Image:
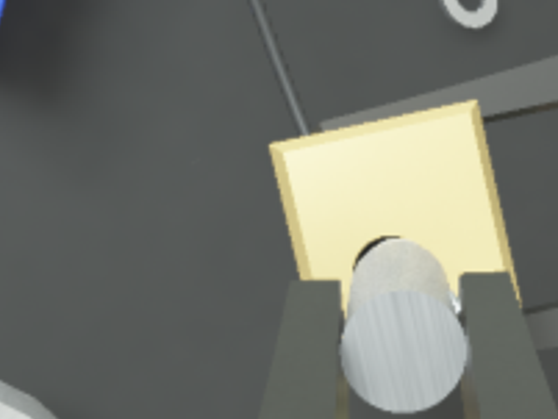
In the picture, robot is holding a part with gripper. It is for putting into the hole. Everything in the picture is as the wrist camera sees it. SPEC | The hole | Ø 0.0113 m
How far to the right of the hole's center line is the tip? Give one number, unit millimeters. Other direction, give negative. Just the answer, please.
-0.7

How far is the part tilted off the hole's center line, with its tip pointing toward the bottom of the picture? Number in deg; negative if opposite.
-9.6

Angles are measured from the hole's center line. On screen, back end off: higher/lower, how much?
Lower, 9.6°

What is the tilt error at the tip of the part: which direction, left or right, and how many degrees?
Right, 3.9°

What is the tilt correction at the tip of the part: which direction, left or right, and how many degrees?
Left, 3.9°
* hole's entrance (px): (389, 272)
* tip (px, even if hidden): (398, 274)
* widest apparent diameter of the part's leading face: 70 px
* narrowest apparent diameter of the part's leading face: 68 px
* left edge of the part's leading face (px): (363, 273)
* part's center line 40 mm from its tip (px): (403, 344)
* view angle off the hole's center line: 4.1°

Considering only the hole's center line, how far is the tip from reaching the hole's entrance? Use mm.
Can't tell exactly when looking along the axis: about 11 to 30 mm. A side view would settle it.
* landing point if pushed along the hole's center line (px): (385, 272)
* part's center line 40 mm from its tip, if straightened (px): (430, 277)
